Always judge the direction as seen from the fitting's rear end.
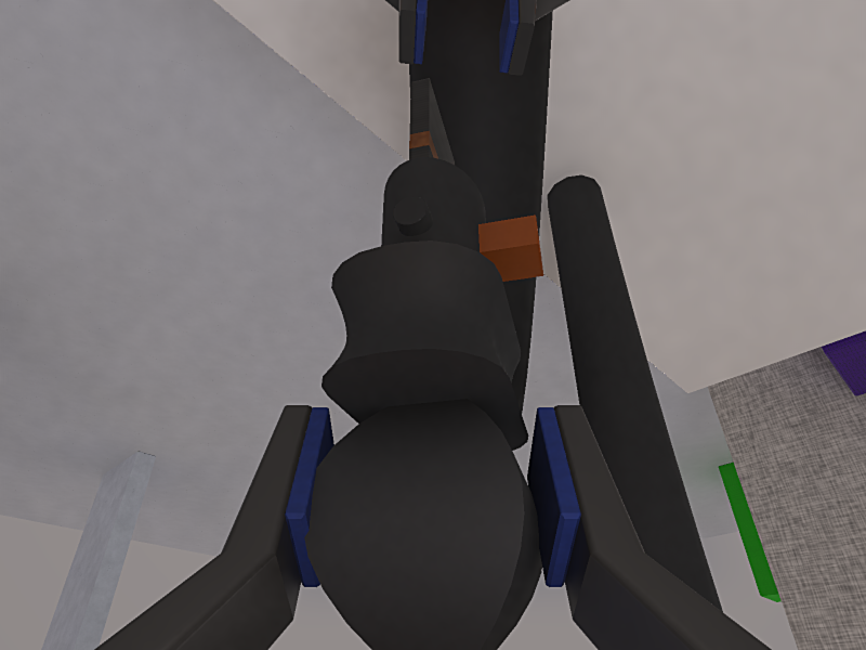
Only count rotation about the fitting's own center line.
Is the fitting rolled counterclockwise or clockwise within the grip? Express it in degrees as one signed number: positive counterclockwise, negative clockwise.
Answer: +14.3
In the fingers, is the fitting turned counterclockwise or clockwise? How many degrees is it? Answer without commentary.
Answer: Counterclockwise, 14.3°
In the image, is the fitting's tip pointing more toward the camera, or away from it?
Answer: Away
